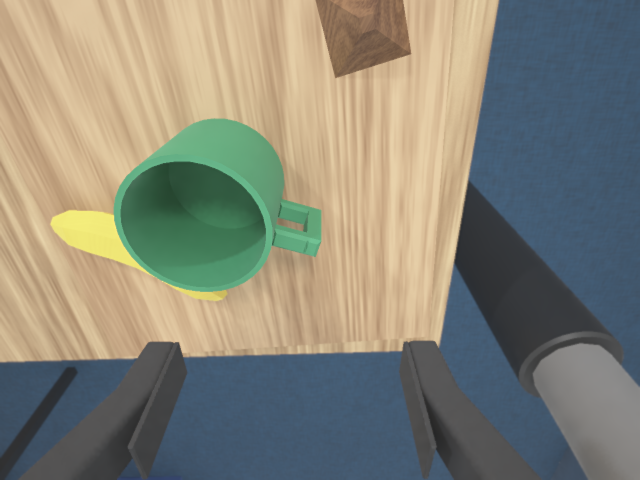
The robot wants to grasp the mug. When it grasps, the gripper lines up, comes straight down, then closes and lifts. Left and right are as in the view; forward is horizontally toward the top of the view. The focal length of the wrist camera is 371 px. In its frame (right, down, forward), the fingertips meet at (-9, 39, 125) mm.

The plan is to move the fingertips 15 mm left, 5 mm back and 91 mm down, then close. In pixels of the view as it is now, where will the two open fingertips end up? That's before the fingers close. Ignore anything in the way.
(210, 234) and (342, 233)

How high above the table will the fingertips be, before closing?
70 mm

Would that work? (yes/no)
yes
